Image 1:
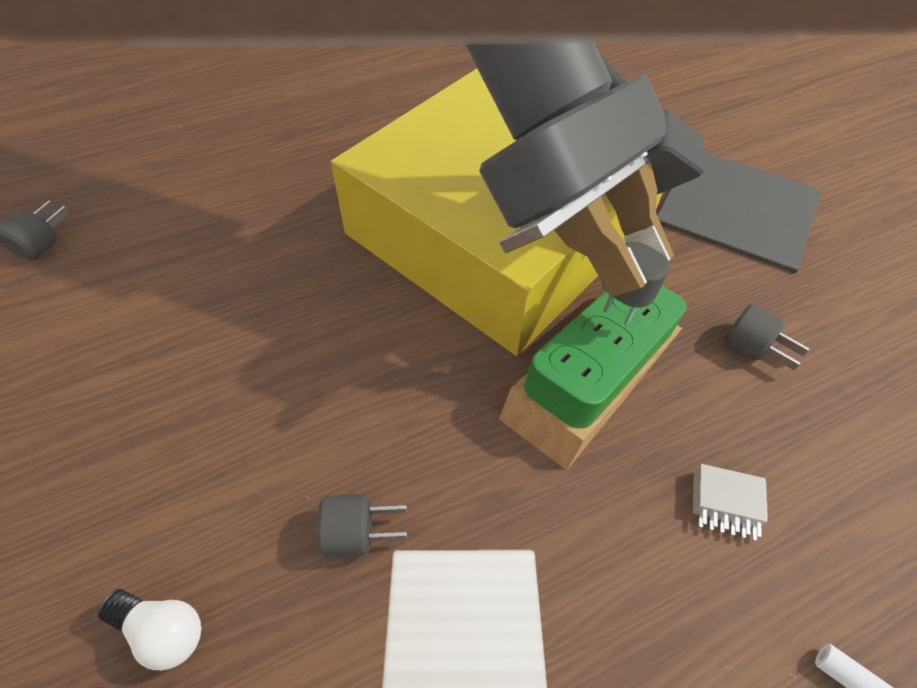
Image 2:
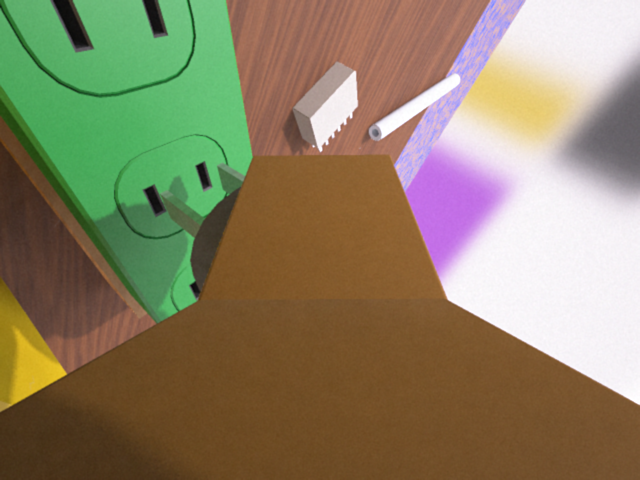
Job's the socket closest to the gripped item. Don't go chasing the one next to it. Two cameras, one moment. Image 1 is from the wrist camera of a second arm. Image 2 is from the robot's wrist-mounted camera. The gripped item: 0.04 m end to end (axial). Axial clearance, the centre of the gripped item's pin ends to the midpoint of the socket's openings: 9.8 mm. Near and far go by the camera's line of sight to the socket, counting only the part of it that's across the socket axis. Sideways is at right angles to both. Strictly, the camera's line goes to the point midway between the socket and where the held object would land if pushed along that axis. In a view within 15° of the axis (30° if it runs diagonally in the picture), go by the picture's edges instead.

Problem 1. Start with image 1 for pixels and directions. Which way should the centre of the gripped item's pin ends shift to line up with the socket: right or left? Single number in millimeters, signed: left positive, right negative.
0.3
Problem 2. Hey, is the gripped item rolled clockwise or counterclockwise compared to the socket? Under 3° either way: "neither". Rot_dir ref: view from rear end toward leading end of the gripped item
neither
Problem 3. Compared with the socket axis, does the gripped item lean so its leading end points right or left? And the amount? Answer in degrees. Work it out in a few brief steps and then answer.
Leading end at [616, 315]
30 mm back along its center line: [635, 273]
If it were straight, that would be at [637, 272]
The difference has a component of 0.8 px left
At about 2.08 px/mm, that's 0.8 / 2.08 = 0.4 mm
Its rear end leans asin(0.4 / 30) = 1° that way, so its leading end points right
=> Right, 1°
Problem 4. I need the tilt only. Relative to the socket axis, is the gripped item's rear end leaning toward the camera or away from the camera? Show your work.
Leading end at [616, 315]
30 mm back along its center line: [635, 273]
If it were straight, that would be at [637, 272]
The difference has a component of 1.5 px toward the camera
At about 1.18 px/mm, that's 1.5 / 1.18 = 1.3 mm
Its rear end leans asin(1.3 / 30) = 2° that way, so its leading end points away from the camera
=> Toward
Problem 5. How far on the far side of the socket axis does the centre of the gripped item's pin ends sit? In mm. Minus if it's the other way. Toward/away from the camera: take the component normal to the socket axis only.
4.7
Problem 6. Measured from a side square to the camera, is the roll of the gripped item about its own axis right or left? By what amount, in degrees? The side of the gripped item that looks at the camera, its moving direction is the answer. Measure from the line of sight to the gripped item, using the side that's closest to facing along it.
Left, 14°
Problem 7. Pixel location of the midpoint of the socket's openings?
[607, 333]
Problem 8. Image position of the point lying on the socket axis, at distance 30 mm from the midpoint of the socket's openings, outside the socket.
[627, 291]
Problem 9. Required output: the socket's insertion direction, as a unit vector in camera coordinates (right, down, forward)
[-0.14, 0.68, 0.72]
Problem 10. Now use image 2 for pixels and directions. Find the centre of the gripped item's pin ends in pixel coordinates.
[196, 189]
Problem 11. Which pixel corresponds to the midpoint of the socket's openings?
[180, 188]
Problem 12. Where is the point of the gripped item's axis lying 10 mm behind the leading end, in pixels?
[227, 210]
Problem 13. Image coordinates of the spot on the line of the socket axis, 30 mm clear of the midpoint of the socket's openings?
[269, 248]
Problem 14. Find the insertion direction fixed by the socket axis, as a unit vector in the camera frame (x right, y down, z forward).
[-0.76, -0.45, 0.46]
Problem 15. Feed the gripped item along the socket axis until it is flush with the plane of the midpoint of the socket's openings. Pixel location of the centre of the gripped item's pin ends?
[170, 172]
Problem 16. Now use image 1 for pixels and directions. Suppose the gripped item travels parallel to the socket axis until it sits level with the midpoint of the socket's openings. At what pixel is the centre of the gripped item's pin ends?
[610, 328]
